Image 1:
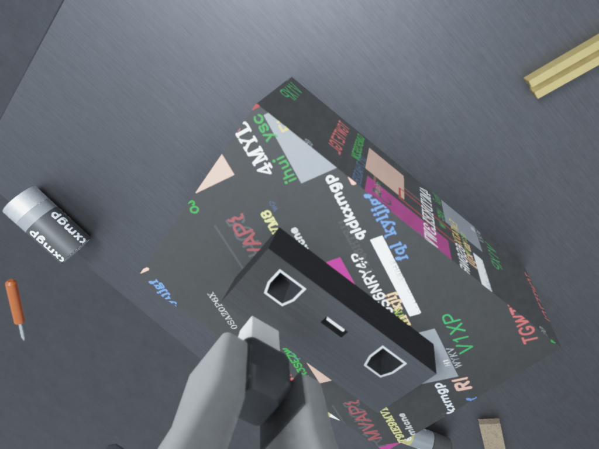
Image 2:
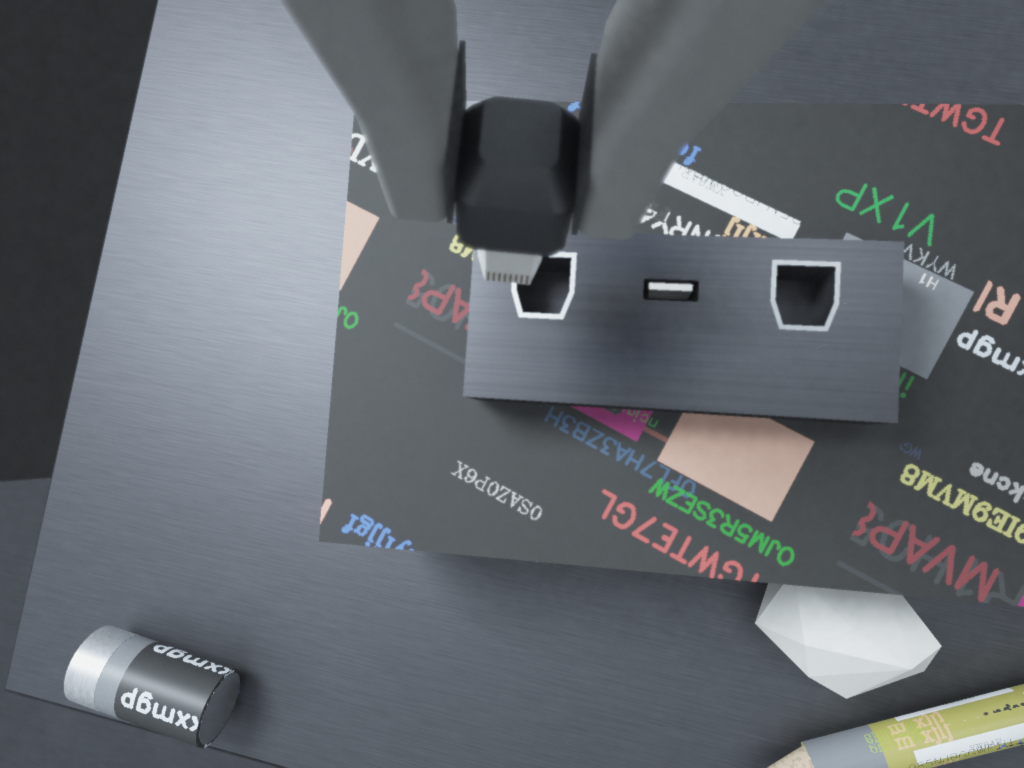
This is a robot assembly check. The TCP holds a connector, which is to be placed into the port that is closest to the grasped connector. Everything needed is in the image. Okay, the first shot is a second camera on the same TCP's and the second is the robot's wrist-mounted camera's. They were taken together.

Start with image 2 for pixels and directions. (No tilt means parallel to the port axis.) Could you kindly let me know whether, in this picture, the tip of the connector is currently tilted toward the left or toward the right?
The tip is tilted toward the left.
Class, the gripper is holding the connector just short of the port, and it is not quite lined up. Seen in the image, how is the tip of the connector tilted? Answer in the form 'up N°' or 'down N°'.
down 14°
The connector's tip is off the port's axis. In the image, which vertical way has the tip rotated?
Down
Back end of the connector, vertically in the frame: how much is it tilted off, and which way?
14°, up
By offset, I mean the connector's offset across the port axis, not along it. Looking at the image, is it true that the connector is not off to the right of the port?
Yes
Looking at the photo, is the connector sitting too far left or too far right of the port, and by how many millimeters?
Too far left, 3 mm
